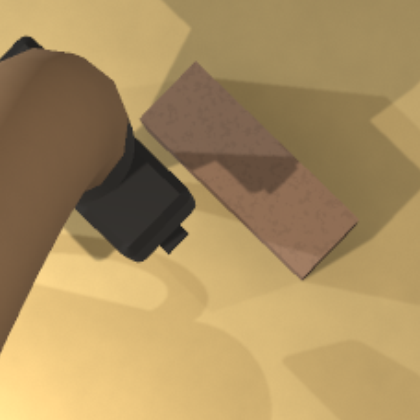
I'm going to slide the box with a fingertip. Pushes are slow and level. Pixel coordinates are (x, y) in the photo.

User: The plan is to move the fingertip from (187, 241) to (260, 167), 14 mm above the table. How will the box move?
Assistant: It slides along with almost no turn.
